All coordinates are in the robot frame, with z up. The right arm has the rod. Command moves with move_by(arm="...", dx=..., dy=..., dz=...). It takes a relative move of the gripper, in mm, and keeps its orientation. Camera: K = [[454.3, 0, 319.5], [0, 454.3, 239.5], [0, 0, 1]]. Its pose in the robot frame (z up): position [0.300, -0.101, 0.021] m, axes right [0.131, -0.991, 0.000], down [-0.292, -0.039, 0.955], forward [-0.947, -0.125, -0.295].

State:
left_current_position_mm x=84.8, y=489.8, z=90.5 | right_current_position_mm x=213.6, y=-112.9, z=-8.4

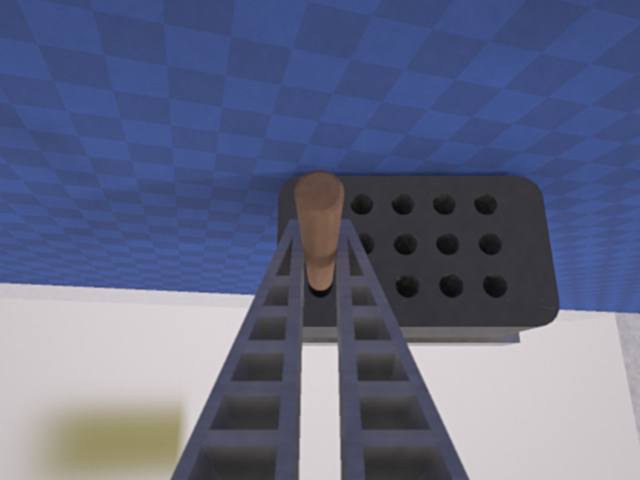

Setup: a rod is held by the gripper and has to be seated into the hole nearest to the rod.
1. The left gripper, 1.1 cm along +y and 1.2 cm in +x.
move_by(arm="left", dx=12.0, dy=11.0, dz=0.0)
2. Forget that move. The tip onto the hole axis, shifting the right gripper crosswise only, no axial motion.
move_by(arm="right", dx=0.0, dy=0.0, dz=-0.1)
